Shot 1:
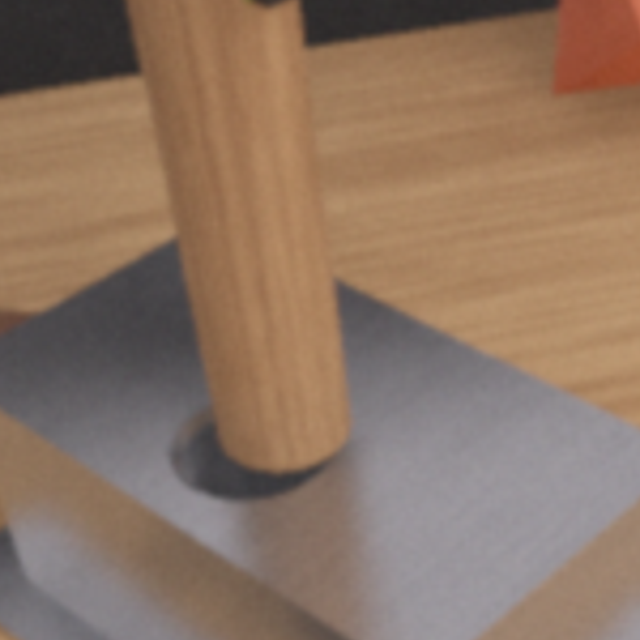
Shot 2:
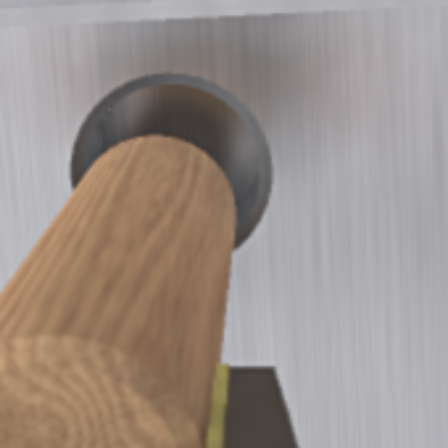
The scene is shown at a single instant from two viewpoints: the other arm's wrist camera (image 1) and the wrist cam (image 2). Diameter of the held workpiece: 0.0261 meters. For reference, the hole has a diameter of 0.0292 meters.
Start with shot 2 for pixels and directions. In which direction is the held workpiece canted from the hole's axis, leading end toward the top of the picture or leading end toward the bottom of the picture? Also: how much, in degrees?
0°
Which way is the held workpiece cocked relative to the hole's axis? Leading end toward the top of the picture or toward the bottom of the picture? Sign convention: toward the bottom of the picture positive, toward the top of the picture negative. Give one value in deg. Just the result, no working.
0
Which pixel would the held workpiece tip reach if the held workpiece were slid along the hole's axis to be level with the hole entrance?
(157, 212)
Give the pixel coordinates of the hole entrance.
(171, 174)
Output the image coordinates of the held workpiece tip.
(157, 212)
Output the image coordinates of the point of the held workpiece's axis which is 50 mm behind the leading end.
(126, 291)
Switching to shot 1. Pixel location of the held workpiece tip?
(286, 434)
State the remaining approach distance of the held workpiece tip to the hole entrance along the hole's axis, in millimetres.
0.2 mm
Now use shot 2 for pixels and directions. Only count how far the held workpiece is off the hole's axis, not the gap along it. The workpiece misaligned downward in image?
Yes
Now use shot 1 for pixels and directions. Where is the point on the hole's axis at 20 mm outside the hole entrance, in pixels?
(238, 361)
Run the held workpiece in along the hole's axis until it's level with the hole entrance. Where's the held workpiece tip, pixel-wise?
(286, 434)
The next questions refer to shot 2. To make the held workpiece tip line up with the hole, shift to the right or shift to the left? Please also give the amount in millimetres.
right, 2.5 mm
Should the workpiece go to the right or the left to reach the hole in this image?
The right
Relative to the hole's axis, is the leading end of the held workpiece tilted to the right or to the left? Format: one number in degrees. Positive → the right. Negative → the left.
0
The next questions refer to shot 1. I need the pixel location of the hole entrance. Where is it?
(253, 445)
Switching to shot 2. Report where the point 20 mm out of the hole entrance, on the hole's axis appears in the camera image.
(162, 198)
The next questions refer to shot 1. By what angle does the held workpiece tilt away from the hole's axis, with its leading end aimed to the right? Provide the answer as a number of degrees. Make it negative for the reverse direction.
0
